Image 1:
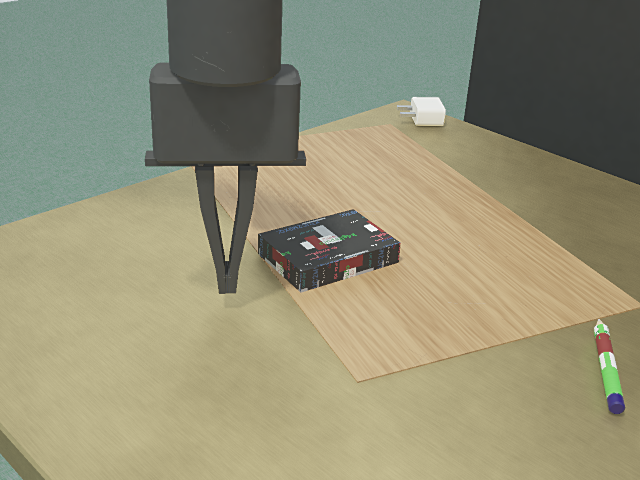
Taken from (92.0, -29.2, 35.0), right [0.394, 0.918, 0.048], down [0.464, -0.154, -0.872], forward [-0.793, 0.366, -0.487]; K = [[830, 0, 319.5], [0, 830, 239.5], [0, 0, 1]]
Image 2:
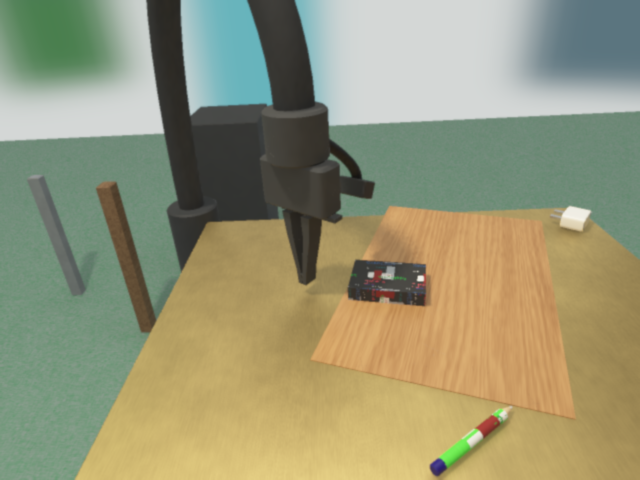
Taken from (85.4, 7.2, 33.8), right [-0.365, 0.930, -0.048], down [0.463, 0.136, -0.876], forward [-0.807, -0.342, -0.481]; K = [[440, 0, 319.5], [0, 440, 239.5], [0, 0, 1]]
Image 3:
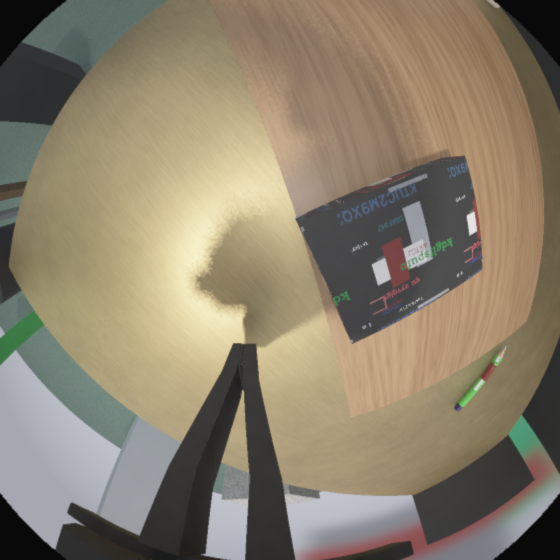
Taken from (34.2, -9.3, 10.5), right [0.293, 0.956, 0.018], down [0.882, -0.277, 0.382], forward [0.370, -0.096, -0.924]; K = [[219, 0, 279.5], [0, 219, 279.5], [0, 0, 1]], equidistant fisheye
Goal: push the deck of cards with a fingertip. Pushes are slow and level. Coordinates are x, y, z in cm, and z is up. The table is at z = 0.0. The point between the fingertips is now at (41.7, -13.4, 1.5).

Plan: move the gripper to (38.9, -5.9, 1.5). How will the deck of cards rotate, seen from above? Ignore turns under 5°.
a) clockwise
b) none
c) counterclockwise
b
